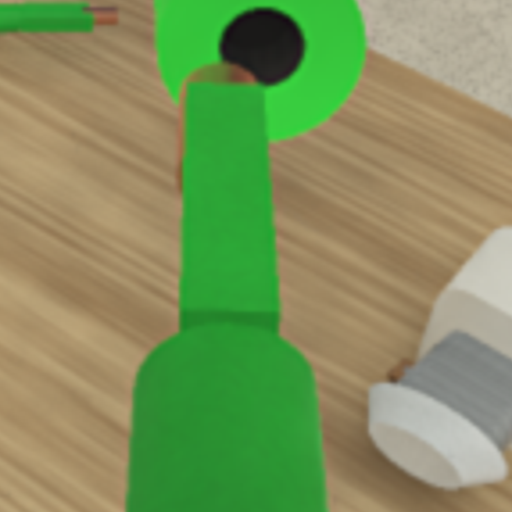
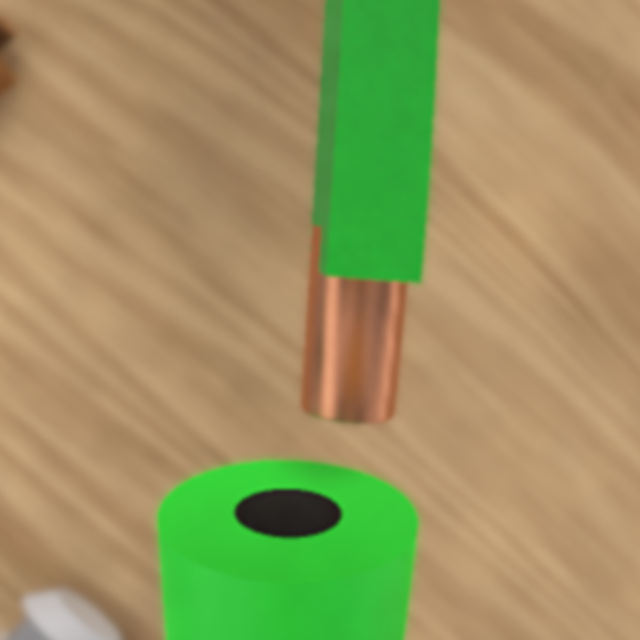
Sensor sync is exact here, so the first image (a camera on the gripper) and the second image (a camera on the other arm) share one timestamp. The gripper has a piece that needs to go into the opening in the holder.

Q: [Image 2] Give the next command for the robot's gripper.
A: Tilt the piece's tail end 2° to the left and 6° toward the viewer, pivoting on its tip. Move the piece 3.9 mm to the left and 2.2 mm toward the viewer. Then guide it straight in.
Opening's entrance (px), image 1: (262, 47)
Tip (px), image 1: (219, 96)
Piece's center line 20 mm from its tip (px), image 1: (222, 232)
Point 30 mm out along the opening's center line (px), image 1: (302, 208)
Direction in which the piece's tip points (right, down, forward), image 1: [0.00, -0.64, 0.77]
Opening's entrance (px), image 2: (288, 511)
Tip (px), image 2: (347, 411)
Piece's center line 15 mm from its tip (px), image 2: (364, 196)
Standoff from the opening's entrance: 6.9 mm
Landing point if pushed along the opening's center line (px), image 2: (342, 500)
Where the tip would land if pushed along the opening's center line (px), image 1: (215, 65)
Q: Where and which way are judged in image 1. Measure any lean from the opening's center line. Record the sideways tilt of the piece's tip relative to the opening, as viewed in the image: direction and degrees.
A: Right, 4°
